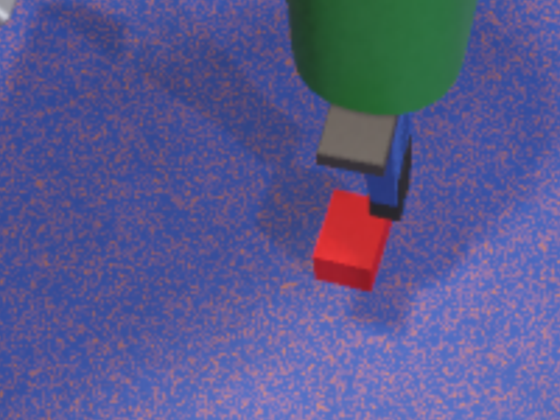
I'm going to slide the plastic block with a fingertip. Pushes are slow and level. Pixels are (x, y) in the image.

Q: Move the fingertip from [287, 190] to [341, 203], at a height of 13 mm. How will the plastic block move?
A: It slides, and turns clockwise by about 15° (seen from above).
